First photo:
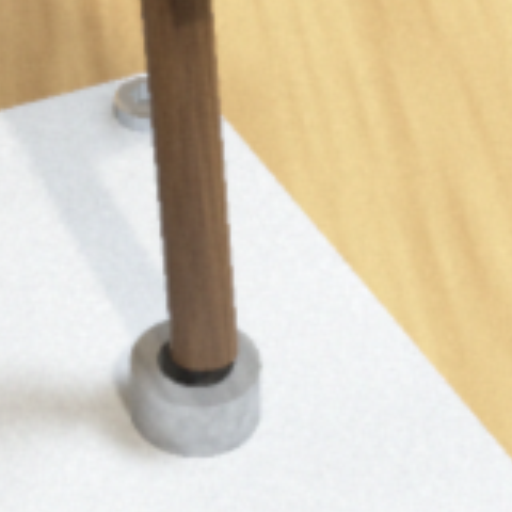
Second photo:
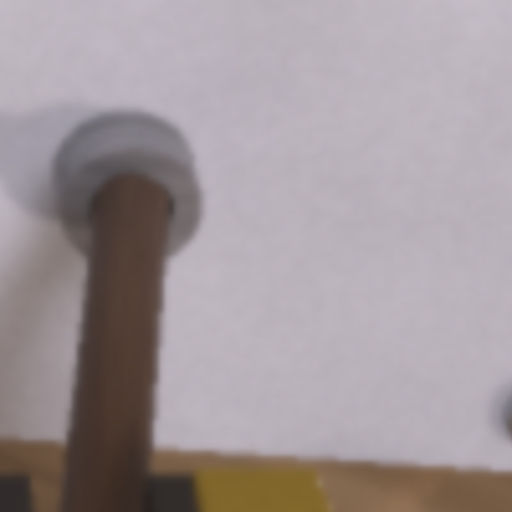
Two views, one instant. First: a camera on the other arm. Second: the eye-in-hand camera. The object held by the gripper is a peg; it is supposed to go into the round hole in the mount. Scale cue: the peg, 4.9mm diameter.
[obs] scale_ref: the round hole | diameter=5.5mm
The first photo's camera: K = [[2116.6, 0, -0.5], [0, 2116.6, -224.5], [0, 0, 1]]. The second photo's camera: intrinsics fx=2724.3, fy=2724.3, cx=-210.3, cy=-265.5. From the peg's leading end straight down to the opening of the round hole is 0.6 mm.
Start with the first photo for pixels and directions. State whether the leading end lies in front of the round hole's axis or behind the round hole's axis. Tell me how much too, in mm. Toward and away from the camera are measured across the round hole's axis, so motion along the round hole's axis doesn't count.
0.4 mm behind
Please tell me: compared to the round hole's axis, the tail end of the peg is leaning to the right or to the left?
Left
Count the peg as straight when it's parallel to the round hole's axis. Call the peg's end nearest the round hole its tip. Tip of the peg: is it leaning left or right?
Right.
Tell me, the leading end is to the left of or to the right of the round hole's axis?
Right
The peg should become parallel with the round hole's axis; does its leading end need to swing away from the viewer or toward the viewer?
Away
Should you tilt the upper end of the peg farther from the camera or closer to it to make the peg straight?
closer
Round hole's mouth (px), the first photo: [195, 360]
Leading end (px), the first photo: [204, 350]
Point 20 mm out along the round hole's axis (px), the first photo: [198, 131]
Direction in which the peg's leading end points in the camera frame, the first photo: [0.10, 0.95, 0.31]
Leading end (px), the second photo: [132, 204]
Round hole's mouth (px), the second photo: [131, 209]
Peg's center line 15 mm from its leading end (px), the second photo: [119, 344]
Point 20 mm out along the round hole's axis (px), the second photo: [170, 405]
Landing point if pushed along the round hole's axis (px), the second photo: [131, 199]
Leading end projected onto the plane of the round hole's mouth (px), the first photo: [204, 356]
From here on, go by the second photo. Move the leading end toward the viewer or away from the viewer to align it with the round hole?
Away
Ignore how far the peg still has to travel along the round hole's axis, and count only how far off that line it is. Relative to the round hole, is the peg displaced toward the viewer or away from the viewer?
Toward the viewer
